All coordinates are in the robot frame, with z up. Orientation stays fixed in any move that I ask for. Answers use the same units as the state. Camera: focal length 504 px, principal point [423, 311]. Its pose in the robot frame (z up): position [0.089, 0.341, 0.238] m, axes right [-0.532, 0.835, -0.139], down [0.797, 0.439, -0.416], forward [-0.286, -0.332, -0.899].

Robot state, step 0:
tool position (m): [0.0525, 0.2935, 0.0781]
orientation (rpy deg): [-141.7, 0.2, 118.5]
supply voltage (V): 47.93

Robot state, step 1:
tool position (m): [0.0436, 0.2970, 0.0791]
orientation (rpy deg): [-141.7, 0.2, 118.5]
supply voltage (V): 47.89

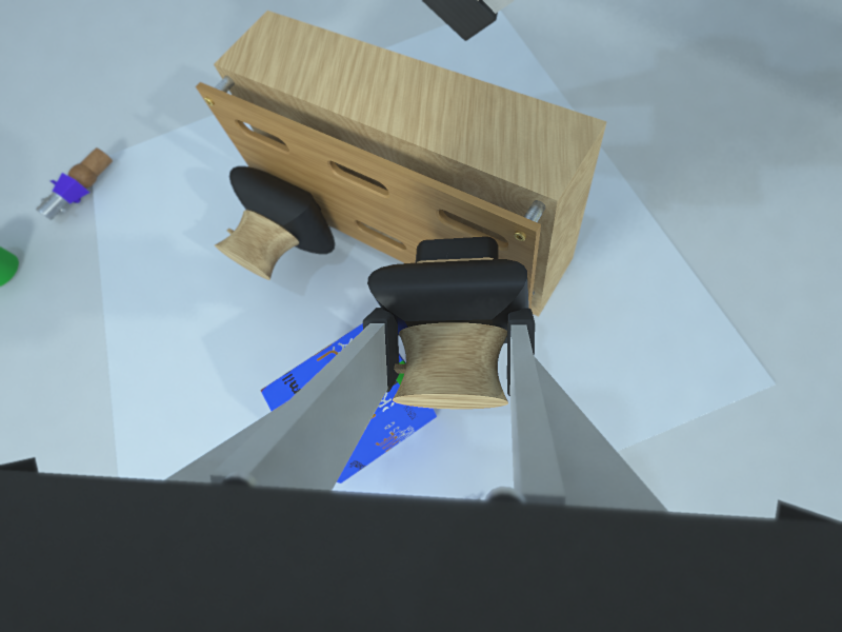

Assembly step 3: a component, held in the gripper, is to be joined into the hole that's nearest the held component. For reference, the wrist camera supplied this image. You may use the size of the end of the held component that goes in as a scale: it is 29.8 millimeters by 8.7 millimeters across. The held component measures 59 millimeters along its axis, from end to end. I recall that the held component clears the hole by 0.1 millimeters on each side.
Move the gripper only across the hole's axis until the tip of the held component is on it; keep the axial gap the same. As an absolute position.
[0.0436, 0.2975, 0.0764]
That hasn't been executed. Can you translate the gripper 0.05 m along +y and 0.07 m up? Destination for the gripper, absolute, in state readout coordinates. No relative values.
[0.0436, 0.3470, 0.1491]
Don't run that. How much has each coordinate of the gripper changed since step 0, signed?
[-0.0089, 0.0035, 0.0010]
